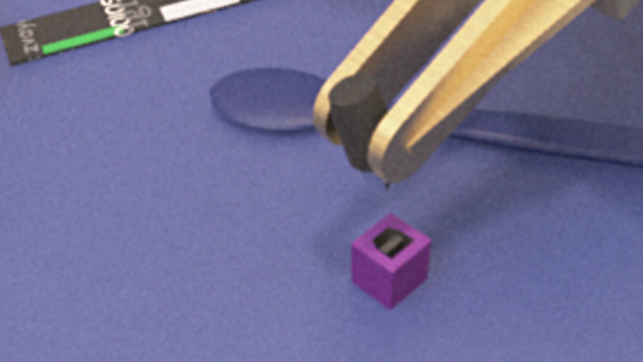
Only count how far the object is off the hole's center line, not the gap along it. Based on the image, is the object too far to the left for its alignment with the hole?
Yes
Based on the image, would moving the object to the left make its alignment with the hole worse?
Yes
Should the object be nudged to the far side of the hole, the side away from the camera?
No
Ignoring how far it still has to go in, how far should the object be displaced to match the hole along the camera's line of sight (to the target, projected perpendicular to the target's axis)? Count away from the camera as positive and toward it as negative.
-6.7 mm
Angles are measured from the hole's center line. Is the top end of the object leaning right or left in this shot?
Left.
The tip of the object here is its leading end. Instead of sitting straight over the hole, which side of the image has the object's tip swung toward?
Right
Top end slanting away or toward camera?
away
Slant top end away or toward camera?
toward
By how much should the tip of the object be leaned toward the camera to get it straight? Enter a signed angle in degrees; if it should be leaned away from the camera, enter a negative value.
-2°
